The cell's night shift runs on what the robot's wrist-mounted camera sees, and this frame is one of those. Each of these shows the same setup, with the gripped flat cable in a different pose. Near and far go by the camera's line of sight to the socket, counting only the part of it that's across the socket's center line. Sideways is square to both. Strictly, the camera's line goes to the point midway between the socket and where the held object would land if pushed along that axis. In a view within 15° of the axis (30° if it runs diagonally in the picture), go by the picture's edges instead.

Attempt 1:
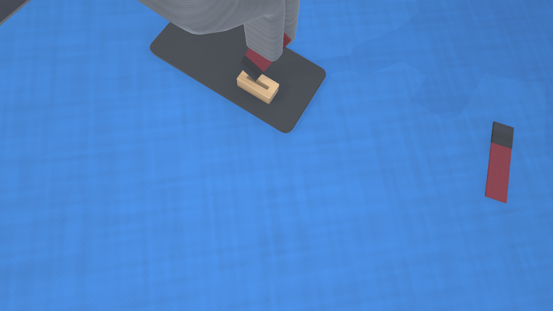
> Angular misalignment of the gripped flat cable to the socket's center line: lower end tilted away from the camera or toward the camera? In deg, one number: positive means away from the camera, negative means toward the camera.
9
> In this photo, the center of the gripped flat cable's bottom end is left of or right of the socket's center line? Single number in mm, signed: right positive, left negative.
-4.1
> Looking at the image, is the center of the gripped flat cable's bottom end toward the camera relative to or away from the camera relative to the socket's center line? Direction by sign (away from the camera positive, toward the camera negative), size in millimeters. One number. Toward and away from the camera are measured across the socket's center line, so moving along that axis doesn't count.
2.9
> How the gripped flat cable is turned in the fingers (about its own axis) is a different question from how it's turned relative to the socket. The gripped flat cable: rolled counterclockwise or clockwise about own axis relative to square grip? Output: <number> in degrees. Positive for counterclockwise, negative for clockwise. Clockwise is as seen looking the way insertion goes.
0

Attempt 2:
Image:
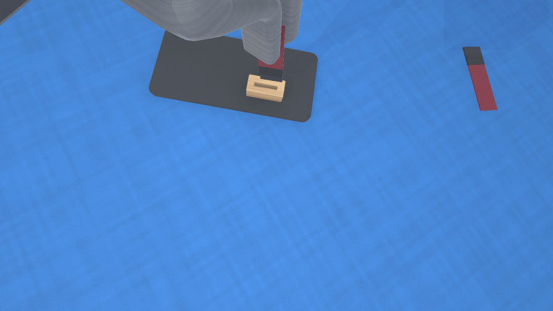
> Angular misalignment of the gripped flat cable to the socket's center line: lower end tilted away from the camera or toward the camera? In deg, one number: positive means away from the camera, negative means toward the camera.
3
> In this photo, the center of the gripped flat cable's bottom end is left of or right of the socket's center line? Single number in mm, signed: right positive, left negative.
1.7
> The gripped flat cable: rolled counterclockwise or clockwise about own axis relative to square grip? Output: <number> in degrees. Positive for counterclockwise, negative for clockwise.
26

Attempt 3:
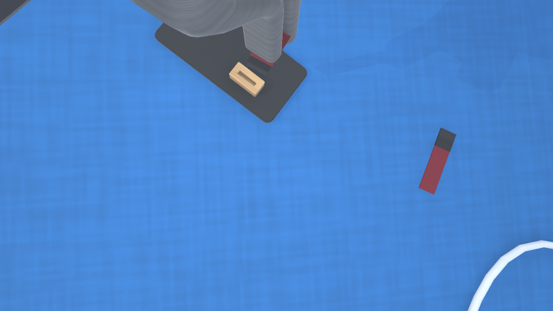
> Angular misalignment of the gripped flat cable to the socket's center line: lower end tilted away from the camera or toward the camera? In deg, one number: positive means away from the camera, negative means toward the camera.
1
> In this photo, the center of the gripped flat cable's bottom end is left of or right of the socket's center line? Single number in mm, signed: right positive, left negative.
3.9
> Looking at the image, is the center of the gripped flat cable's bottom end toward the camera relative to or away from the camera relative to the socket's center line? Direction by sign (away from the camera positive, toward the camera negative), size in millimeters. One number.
-2.6
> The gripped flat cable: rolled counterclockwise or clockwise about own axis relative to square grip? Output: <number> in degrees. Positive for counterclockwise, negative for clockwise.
14

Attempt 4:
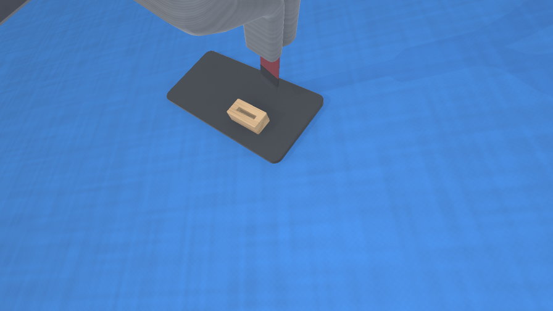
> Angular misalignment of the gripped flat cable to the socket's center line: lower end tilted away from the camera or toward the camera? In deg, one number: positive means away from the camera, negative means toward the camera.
17
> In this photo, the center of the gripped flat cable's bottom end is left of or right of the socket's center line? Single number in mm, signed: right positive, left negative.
13.0
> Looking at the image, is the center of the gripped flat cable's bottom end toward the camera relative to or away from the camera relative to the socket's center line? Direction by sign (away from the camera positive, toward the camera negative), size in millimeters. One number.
6.0
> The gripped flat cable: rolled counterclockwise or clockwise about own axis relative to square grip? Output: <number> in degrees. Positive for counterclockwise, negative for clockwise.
-8

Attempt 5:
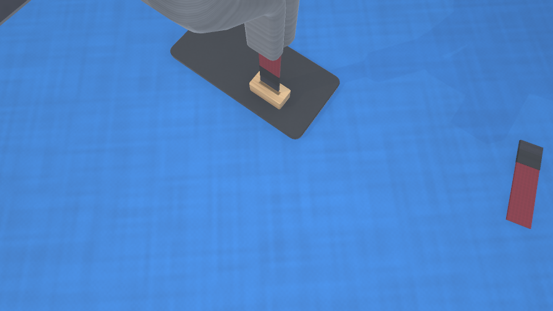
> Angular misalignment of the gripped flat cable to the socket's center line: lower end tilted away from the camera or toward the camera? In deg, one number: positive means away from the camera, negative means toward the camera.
0
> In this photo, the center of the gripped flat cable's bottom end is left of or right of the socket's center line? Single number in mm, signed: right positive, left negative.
0.0
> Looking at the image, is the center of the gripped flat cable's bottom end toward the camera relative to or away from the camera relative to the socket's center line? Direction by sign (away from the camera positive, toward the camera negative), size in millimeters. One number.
0.0
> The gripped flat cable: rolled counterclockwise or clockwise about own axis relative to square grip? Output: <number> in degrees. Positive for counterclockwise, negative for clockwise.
0
